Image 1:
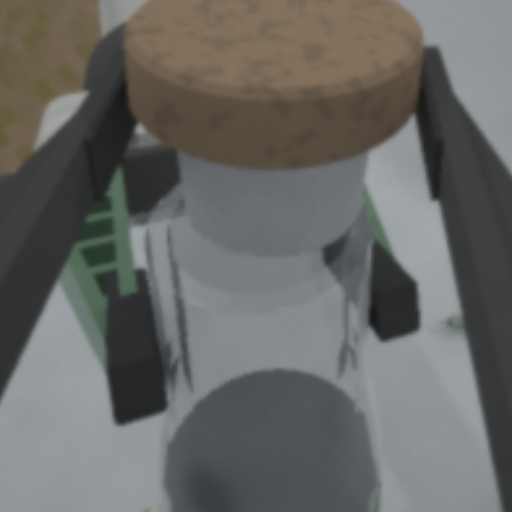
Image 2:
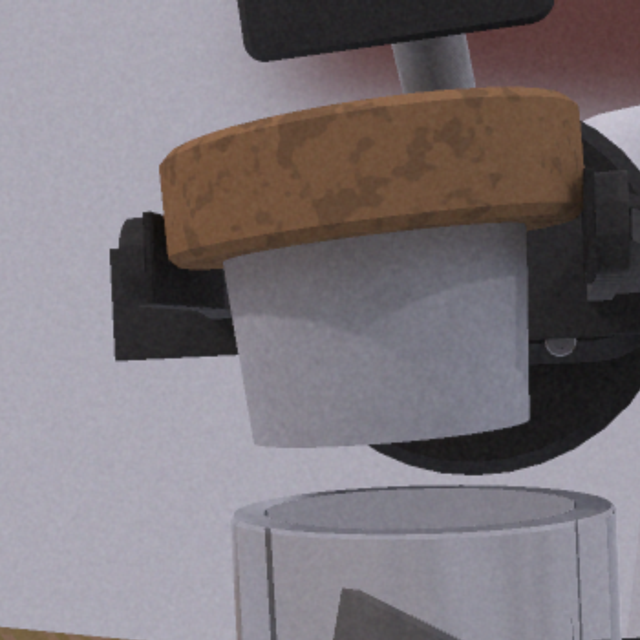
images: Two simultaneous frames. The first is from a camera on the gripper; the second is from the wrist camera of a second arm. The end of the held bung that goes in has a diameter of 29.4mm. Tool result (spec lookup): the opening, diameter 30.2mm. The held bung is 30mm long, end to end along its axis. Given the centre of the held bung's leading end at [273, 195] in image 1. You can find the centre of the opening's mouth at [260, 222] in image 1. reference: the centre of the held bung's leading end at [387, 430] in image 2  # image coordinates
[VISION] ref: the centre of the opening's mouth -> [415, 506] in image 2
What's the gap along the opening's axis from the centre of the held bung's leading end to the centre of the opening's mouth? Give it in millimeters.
8 mm
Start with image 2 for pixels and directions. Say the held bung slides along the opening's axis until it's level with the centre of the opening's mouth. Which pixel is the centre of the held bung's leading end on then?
[391, 503]
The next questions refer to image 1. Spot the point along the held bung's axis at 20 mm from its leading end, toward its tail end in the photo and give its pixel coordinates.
[275, 83]
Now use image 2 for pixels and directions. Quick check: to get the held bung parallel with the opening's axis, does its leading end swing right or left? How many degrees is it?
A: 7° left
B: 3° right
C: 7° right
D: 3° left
D
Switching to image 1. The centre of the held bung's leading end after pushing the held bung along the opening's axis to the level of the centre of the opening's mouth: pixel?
[275, 232]
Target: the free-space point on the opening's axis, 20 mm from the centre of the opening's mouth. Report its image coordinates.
[255, 120]
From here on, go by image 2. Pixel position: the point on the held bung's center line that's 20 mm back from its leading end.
[369, 235]
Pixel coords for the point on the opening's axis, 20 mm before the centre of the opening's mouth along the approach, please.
[405, 307]
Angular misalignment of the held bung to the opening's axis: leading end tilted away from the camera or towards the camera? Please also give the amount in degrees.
1° away
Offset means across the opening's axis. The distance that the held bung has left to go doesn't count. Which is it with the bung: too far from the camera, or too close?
Too far from the camera, 3 mm.
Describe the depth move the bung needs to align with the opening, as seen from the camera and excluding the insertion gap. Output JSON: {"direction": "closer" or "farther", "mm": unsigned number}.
{"direction": "closer", "mm": 3}
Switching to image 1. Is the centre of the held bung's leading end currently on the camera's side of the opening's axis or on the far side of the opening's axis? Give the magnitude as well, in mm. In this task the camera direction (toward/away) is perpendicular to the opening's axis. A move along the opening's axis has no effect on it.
3 mm to the camera's side
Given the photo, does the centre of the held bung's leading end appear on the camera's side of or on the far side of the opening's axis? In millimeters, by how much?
3 mm to the camera's side
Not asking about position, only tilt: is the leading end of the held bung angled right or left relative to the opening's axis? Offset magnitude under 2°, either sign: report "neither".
Left
